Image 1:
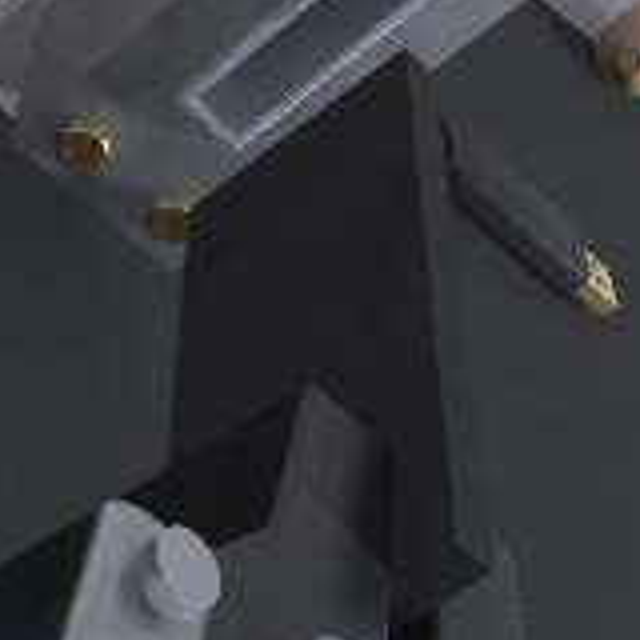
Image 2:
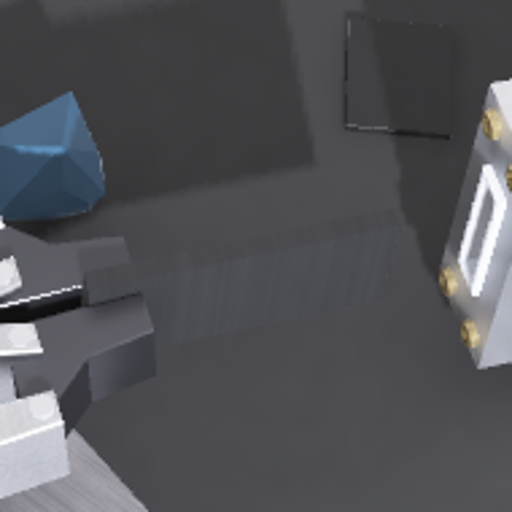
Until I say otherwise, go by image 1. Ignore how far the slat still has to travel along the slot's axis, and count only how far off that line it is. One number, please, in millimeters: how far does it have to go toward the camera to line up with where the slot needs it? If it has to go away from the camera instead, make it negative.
+1 mm
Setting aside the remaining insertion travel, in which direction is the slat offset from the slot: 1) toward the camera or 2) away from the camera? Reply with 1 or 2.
2
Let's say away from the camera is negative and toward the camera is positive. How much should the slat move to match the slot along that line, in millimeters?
+1 mm
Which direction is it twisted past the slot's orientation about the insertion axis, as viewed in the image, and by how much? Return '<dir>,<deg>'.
clockwise,1.6
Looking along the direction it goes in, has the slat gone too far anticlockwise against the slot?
No
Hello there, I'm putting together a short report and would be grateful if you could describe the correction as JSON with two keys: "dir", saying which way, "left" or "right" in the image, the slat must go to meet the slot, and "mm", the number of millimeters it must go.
{"dir": "right", "mm": 1}
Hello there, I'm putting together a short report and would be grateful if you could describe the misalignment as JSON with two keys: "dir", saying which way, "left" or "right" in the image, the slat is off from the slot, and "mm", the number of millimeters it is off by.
{"dir": "left", "mm": 1}
